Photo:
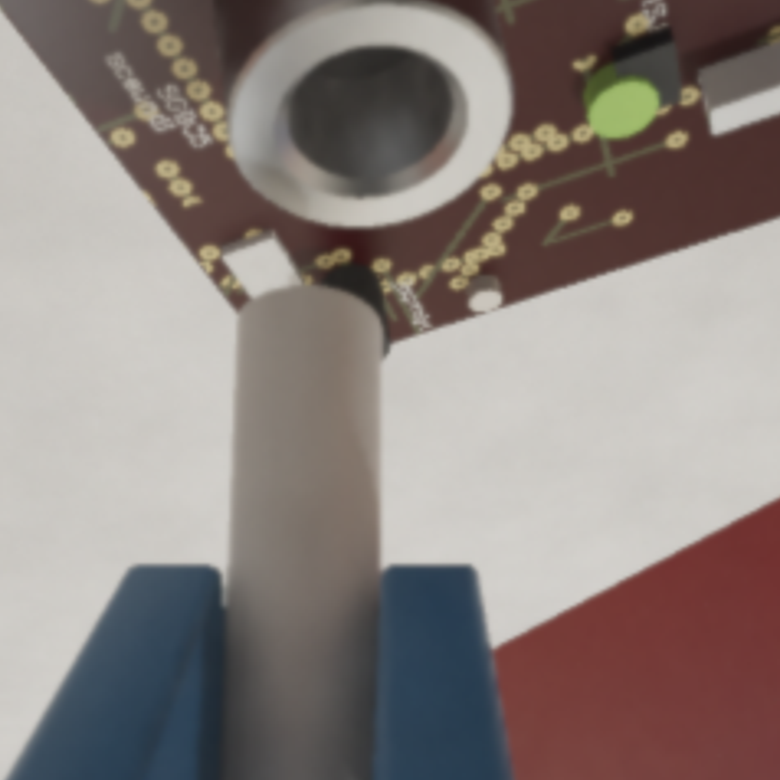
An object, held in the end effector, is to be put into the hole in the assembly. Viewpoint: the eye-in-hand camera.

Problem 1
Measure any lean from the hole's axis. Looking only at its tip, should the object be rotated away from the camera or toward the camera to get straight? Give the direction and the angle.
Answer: Away from the camera, 3°
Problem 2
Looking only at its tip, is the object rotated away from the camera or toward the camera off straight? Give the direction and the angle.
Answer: Toward the camera, 3°
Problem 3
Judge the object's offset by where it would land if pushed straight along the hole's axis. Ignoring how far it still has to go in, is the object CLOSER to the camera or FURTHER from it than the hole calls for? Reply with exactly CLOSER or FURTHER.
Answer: FURTHER
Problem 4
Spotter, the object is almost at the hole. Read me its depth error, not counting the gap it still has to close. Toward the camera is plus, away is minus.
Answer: -11.8 mm
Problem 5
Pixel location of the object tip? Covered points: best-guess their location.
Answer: x=309, y=329
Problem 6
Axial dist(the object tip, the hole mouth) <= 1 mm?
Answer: No
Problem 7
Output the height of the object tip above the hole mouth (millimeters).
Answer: 9.2 mm
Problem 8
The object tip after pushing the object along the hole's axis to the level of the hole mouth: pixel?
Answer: x=297, y=242
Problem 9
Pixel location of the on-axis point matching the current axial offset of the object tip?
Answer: x=387, y=220
